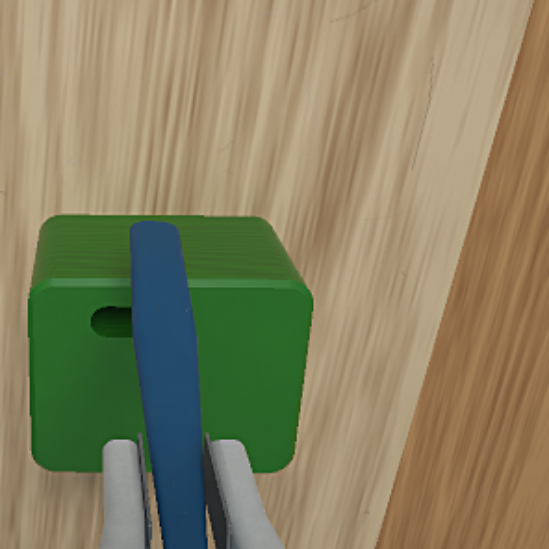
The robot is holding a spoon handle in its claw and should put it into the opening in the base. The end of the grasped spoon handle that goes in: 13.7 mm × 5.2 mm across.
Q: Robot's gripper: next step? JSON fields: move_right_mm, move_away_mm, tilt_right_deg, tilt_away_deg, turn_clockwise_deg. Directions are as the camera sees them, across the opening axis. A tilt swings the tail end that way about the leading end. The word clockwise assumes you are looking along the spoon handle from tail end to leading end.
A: {"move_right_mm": -13.0, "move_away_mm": 32.8, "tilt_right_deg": 2, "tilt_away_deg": -2, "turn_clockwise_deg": -2}
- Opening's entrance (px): (121, 322)
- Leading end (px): (153, 226)
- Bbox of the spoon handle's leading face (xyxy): [139, 220, 168, 231]
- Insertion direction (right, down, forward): [0.00, -0.37, 0.93]
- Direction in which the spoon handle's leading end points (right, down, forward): [0.04, -0.40, 0.91]
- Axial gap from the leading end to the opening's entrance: 7.0 mm
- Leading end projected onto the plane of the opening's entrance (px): (152, 217)
